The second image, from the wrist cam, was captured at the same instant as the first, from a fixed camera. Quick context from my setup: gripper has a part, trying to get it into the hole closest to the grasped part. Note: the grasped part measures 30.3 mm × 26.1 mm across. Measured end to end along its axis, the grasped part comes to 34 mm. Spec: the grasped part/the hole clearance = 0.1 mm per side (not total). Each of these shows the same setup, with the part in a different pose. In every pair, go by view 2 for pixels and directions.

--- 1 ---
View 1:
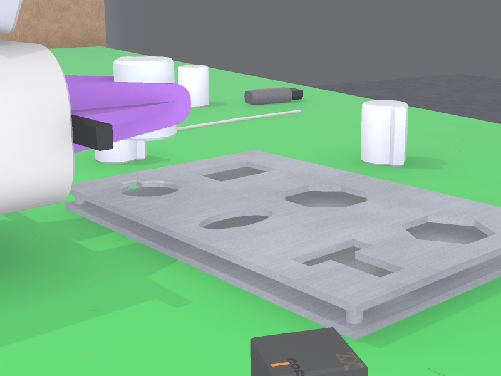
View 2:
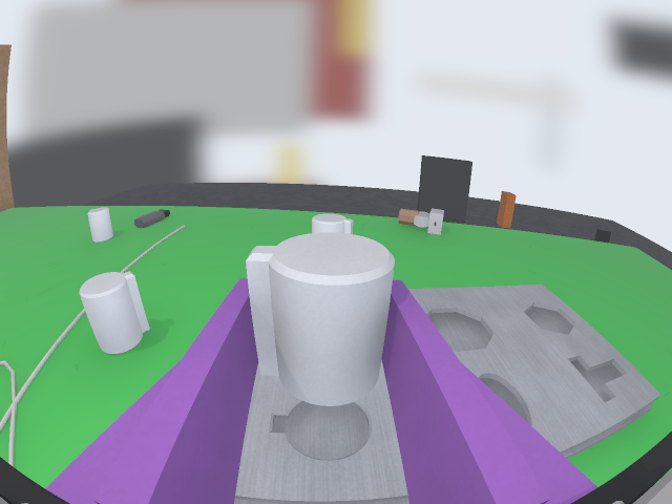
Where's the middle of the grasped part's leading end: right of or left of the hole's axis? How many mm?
0.0 mm

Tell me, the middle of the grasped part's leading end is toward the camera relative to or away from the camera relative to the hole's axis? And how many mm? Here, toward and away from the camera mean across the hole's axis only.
0.0 mm

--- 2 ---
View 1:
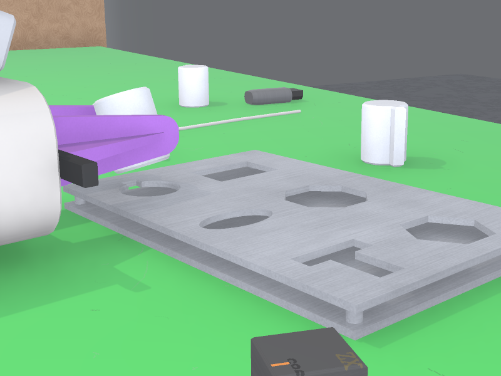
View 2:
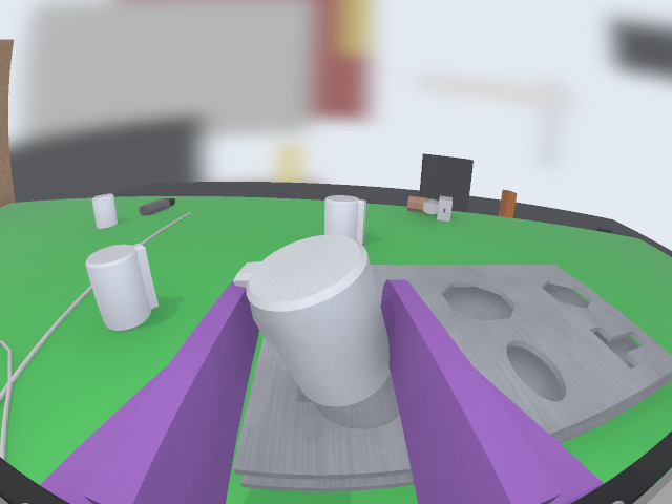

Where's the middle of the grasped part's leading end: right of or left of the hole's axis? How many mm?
left, 4.9 mm

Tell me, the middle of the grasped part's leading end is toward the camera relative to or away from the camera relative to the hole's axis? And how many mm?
toward, 0.6 mm

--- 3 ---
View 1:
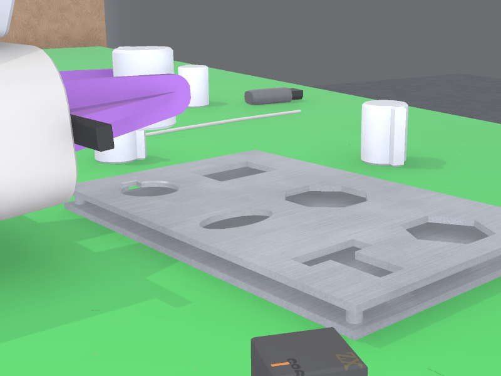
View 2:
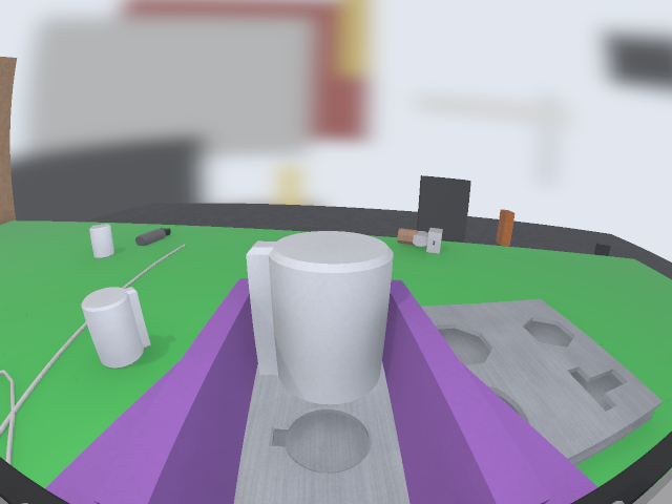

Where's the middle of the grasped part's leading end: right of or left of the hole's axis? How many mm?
0.0 mm

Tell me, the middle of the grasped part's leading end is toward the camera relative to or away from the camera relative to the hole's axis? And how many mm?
0.0 mm

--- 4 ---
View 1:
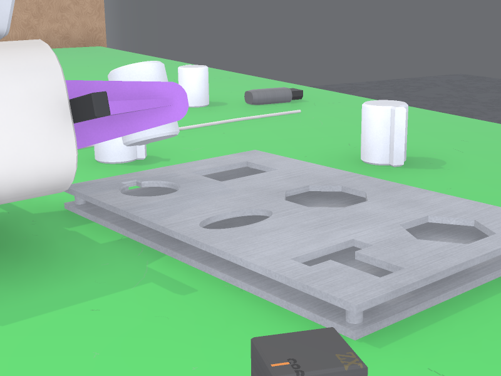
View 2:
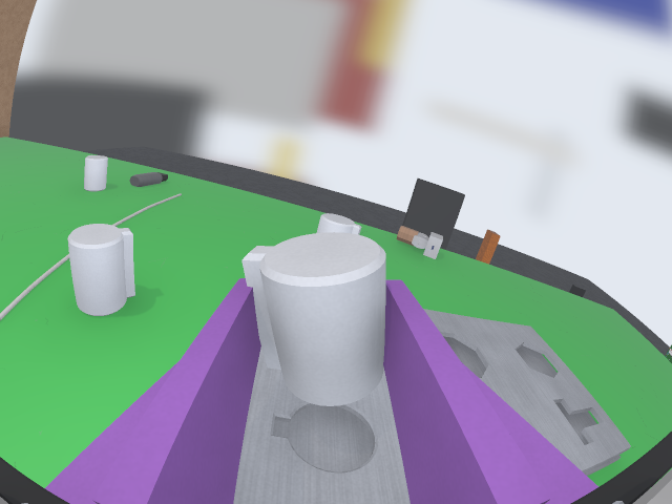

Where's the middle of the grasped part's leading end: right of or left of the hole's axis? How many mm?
left, 6.6 mm

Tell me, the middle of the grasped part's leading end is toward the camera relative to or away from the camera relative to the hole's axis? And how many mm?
away, 3.7 mm
